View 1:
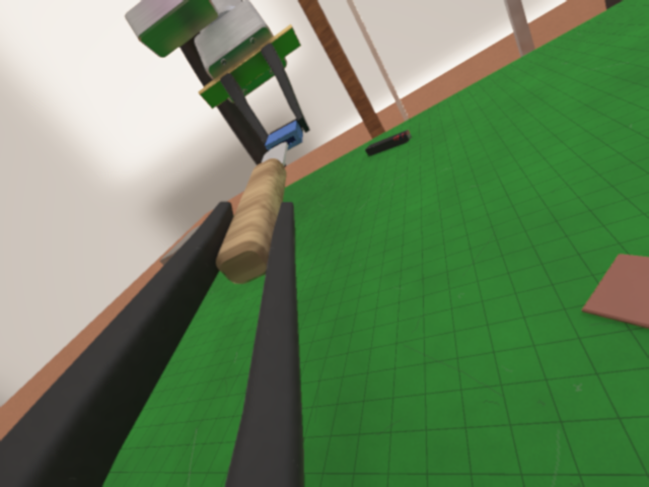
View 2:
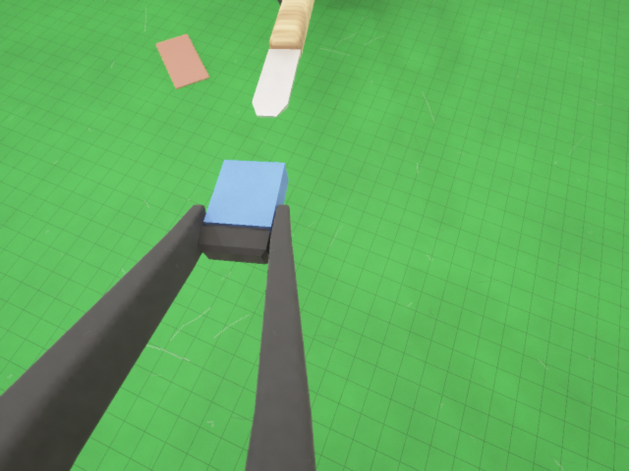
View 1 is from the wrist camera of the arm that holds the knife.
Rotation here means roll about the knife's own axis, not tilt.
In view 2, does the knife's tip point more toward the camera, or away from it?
Toward

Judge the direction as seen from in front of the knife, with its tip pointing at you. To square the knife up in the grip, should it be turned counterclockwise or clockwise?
Counterclockwise
